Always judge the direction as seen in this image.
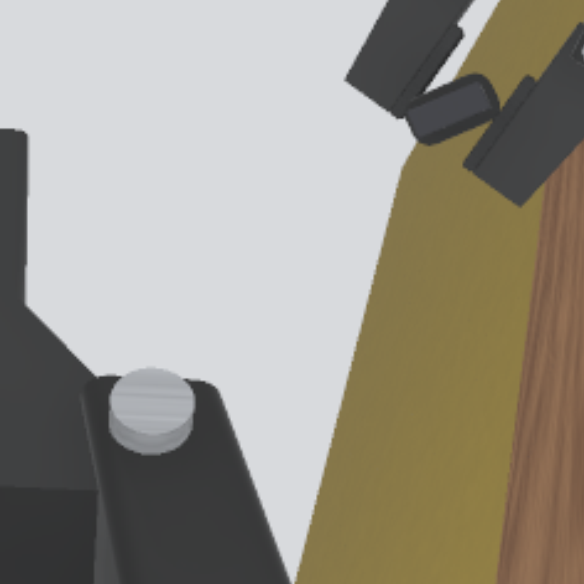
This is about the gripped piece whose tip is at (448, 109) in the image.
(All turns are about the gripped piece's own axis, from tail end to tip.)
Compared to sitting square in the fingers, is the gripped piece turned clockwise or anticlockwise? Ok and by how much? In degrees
30.7° clockwise
